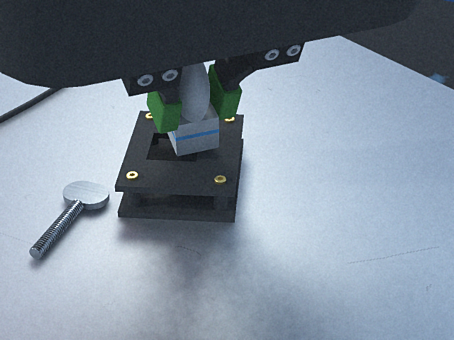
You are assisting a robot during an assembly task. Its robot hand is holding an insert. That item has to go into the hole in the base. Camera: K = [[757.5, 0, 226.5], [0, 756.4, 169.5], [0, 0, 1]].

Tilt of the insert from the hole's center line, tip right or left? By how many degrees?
1° right
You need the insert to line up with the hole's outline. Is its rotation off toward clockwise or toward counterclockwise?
It's off toward counterclockwise.
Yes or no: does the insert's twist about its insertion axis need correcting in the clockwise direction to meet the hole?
Yes
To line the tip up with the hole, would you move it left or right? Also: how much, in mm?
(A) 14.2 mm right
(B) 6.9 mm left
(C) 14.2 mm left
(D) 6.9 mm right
B
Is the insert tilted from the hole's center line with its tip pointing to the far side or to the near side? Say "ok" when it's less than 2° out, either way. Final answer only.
far side
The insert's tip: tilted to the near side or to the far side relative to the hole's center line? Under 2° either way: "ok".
far side
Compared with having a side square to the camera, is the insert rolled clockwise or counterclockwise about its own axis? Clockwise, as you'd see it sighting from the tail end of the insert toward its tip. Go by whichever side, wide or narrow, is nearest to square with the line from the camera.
counterclockwise
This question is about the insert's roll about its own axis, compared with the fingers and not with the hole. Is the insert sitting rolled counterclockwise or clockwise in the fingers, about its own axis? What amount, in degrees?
6° clockwise
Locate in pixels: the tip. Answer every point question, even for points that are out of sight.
(192, 139)
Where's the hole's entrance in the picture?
(174, 146)
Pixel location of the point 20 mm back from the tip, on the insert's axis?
(190, 97)
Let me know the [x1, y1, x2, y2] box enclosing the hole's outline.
[145, 132, 201, 161]
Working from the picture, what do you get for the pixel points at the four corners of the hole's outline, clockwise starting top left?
(153, 132), (201, 134), (196, 161), (145, 159)
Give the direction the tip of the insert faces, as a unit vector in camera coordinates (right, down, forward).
[0.01, 0.74, 0.68]
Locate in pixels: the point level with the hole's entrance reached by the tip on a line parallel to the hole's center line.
(192, 145)
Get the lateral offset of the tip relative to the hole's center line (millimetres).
6.9
